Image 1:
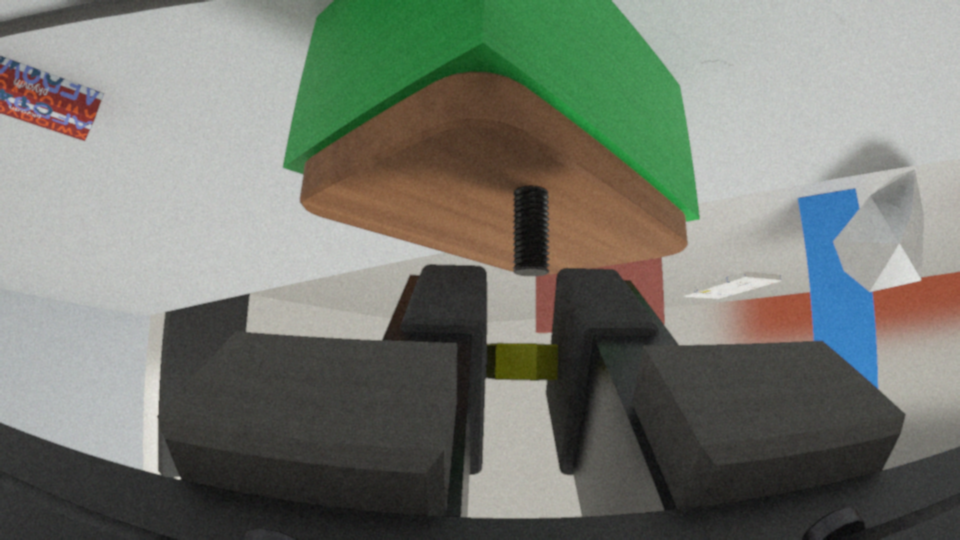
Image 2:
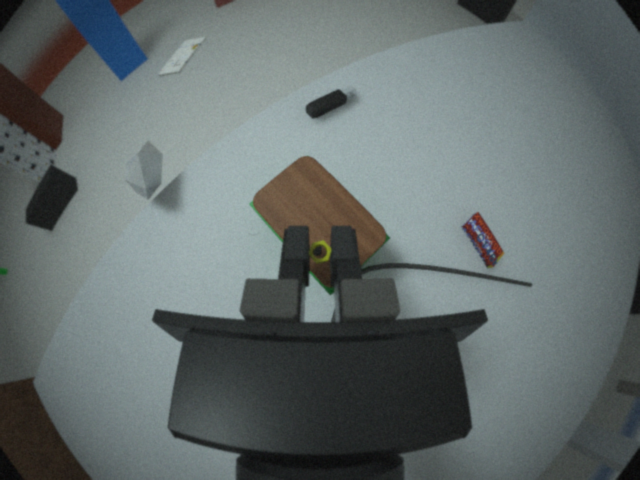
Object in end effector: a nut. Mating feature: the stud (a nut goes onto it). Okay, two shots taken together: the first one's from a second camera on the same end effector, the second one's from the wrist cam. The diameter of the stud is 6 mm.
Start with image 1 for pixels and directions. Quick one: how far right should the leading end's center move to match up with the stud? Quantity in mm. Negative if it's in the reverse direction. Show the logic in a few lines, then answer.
Leading end at (521, 344), stud at (531, 272)
Gap along the axis ≈ 11.6 mm
Pushed straight on, it lands at (522, 266)
Its miss has a component of 9.1 px left
Scale that way ≈ 6.5 px/mm
Offset = 9.1 / 6.5 = 1.4 mm
So: 1.4
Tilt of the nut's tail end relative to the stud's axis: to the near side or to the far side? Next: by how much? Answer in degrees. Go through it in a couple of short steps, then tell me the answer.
If it were straight, the nut would be seen about 86° from end-on
It's seen about 88° from end-on
Its tail end leans 88 - 86 = 2° to the far side, so its leading end points to the near side
So: 2 deg to the far side
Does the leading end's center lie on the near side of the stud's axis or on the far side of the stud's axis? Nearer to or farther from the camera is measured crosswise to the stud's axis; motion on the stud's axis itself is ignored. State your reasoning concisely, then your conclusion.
Leading end at (521, 344), stud at (531, 272)
Gap along the axis ≈ 11.6 mm
Pushed straight on, it lands at (522, 266)
Its miss has a component of 6.2 px to the near side
Scale that way ≈ 1.46 px/mm
Offset = 6.2 / 1.46 = 4.2 mm
So: near side
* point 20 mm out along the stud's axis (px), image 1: (529, 401)
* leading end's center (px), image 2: (319, 253)
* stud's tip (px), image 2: (316, 248)
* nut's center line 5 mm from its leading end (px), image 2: (320, 251)
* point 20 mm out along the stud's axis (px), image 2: (316, 242)
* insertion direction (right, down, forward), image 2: [0.00, 0.17, 0.98]
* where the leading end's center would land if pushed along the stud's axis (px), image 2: (319, 255)
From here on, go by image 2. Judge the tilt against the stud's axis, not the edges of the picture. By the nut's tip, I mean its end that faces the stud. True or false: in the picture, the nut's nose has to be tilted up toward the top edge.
True
